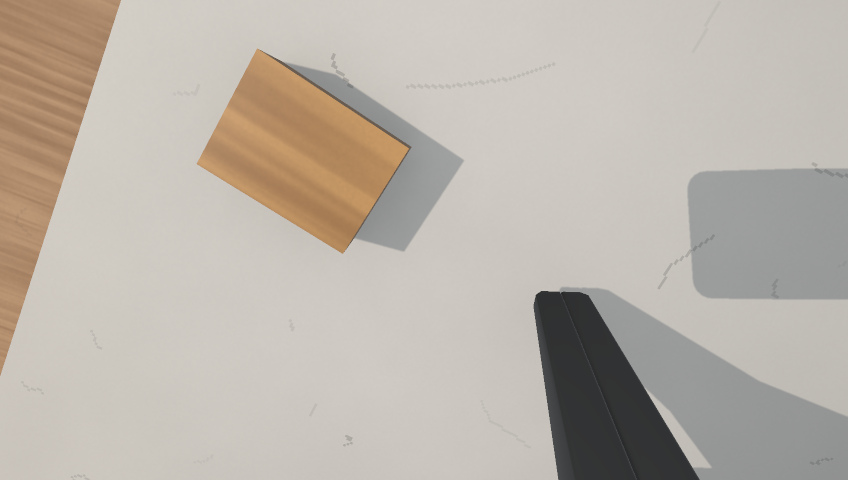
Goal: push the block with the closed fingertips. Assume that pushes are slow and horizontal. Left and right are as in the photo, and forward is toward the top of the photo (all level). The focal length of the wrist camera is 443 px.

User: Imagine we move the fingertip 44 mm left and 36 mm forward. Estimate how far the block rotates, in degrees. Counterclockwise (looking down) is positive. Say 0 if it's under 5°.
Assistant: 23
